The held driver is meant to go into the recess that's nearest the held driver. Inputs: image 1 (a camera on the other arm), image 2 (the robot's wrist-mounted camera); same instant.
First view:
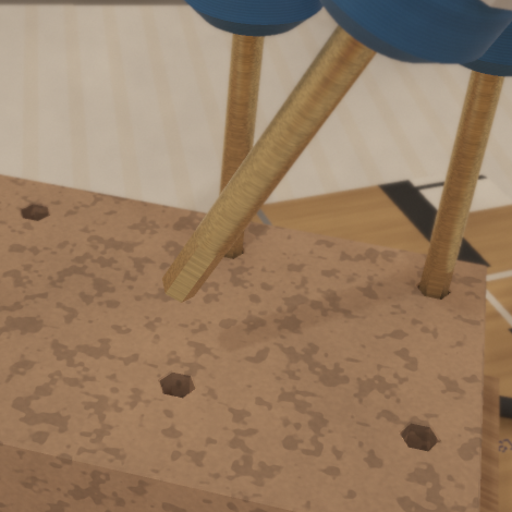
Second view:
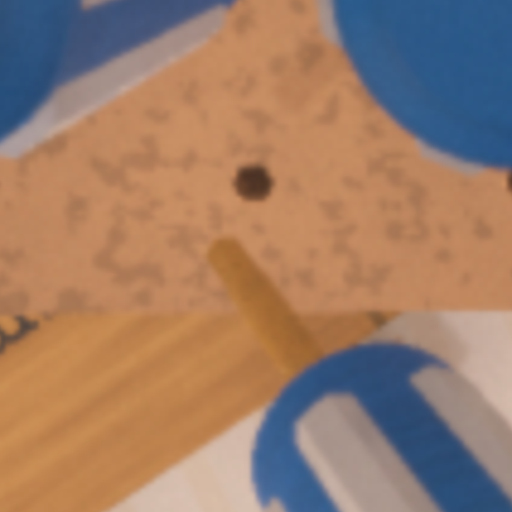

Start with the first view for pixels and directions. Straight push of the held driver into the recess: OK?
Not yet. Tilt the held driver's tail end 22 degrees to the left and 12 degrees away from the viewer, pivoting on its tip. Shift the held driver 1 mm to the right and 4 mm away from the viewer. Then slide it straight in.
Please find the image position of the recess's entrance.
(177, 383)
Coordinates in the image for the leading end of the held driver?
(177, 288)
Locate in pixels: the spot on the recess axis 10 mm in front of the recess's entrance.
(180, 327)
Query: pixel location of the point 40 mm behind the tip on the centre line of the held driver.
(350, 48)
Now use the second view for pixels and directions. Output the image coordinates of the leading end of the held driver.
(224, 253)
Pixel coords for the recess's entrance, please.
(253, 183)
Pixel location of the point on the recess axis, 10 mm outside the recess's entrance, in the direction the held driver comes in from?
(237, 201)
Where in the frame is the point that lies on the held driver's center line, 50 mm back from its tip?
(376, 461)
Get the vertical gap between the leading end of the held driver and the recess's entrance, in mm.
19 mm
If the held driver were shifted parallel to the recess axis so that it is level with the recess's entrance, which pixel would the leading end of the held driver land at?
(255, 212)
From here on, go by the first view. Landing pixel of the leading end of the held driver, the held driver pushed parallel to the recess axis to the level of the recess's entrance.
(170, 402)
